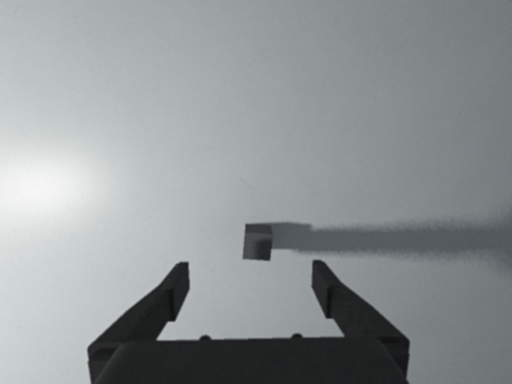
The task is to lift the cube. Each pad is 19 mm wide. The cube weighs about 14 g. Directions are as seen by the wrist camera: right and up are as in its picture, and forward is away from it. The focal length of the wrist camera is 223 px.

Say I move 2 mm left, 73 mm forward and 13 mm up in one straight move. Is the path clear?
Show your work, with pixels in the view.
Path of the gripper's tip: (251, 274) to (250, 236)
Height above the table: 61 mm to -13 mm
After 61 mm, a finger hits the table at (199, 232).
Answer: No

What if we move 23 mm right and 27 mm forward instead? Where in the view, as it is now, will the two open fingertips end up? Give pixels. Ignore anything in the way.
(226, 263) and (330, 261)

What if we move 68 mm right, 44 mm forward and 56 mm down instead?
(279, 319) and (373, 317)

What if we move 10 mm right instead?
(203, 275) and (325, 273)

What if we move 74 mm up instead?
(189, 170) and (311, 170)

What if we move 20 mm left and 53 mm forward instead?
(185, 254) and (277, 253)

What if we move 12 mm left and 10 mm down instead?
(173, 288) and (295, 286)

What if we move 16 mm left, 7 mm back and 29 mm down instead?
(162, 321) and (290, 319)

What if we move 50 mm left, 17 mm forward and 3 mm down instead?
(133, 270) and (243, 269)
